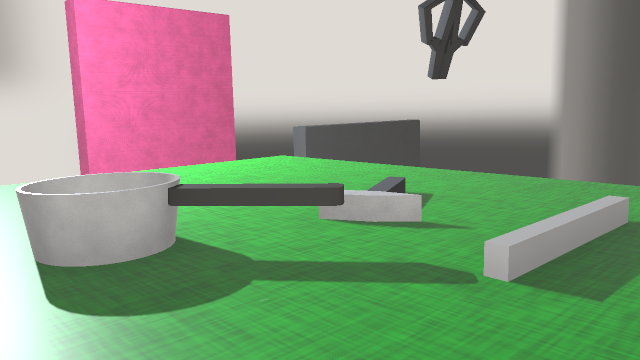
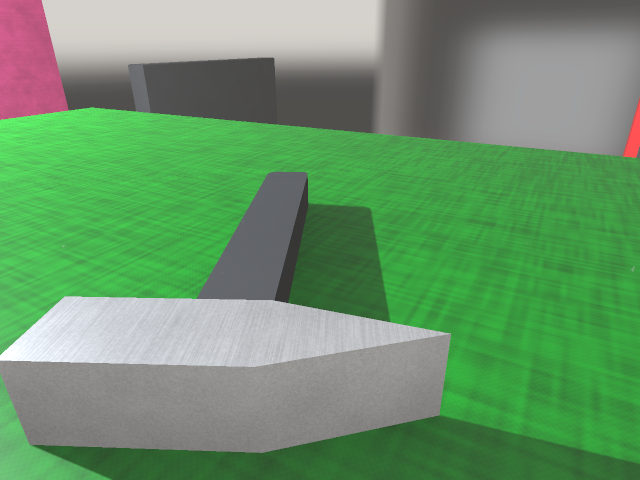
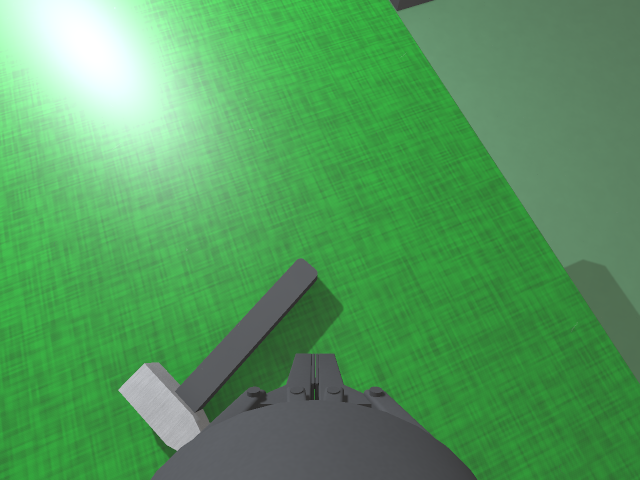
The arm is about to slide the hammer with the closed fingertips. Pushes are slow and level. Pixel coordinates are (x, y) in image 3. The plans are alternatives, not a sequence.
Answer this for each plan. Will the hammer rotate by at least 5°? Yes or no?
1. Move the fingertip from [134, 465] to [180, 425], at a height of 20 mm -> Yes
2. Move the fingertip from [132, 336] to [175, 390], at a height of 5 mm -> No
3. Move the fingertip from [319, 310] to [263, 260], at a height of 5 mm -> Yes
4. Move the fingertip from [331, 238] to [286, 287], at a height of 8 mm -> No
